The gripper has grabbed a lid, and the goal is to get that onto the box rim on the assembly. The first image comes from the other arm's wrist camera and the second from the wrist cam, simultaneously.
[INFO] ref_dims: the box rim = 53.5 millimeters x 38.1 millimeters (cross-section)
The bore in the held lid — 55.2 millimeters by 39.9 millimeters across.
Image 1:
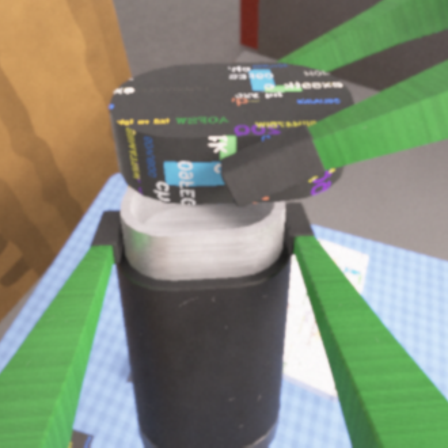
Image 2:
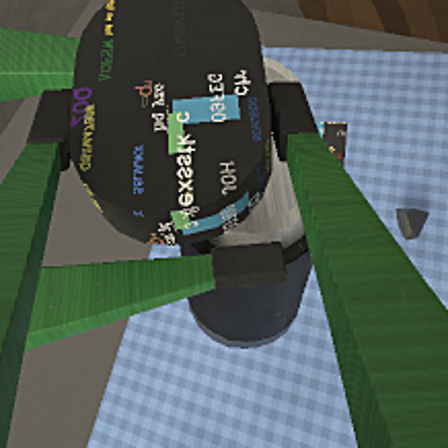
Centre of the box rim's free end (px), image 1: [203, 197]
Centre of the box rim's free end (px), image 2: [247, 134]
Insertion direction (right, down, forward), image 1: [0.00, 0.92, 0.40]
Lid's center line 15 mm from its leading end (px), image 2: [169, 85]
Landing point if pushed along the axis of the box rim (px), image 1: [231, 232]
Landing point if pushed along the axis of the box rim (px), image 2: [183, 167]
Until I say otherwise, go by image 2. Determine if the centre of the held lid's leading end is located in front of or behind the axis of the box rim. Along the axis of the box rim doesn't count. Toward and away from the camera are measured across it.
In front
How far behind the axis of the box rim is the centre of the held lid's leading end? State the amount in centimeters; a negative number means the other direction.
-0.9
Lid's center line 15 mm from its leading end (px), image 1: [231, 101]
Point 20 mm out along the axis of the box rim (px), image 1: [202, 143]
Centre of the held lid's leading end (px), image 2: [178, 119]
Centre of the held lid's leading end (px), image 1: [232, 152]
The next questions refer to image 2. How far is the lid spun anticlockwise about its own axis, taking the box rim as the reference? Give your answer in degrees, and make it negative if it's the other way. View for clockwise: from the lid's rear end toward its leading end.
-2.2
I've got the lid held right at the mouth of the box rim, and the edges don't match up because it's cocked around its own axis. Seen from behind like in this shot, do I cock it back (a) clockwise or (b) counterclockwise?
b
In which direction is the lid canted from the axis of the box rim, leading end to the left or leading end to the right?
Right
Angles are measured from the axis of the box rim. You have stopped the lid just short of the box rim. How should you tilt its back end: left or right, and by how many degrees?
Right, 4.5°
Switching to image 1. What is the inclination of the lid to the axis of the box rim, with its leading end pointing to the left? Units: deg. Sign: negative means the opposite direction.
-1.1
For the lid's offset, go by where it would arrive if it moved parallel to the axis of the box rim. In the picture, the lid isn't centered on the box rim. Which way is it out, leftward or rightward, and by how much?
Rightward, 9 mm
